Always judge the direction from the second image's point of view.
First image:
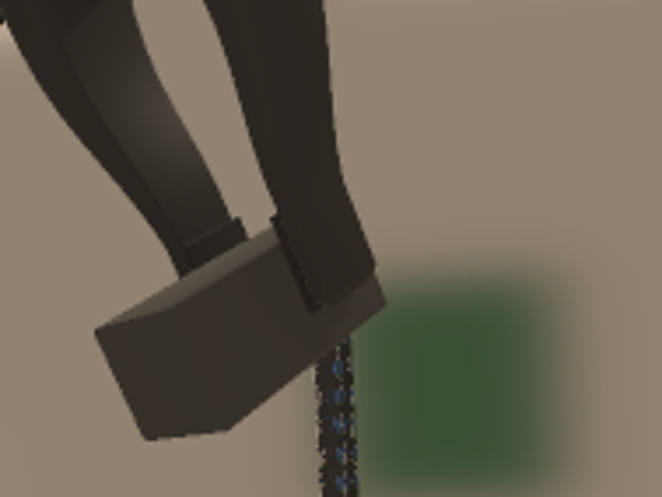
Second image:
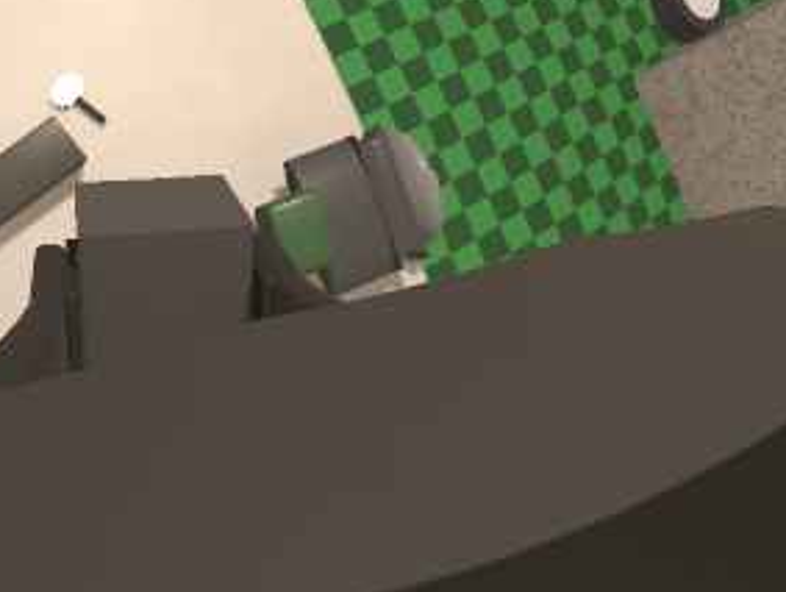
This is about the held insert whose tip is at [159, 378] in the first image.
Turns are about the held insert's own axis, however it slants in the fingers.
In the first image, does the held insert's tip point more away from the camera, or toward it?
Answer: toward
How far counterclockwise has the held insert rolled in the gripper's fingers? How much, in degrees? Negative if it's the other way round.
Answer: 0
